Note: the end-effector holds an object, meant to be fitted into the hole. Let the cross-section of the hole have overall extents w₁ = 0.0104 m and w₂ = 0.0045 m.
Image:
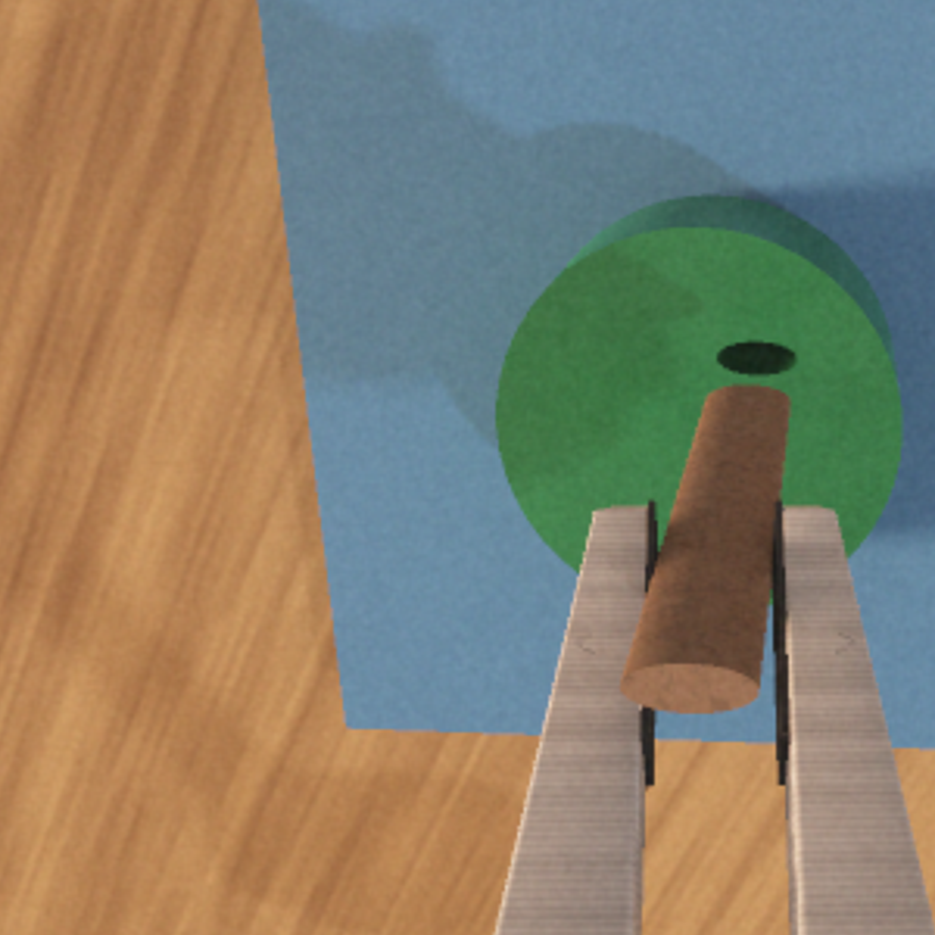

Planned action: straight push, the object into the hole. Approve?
Yes. It's lined up and straight, so push it straight in.
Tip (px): [748, 401]
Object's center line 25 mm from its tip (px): [732, 476]
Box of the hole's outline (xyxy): [717, 341, 796, 375]
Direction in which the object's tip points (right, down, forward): [0.06, -0.38, 0.92]
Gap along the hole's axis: 18 mm
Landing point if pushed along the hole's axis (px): [757, 359]
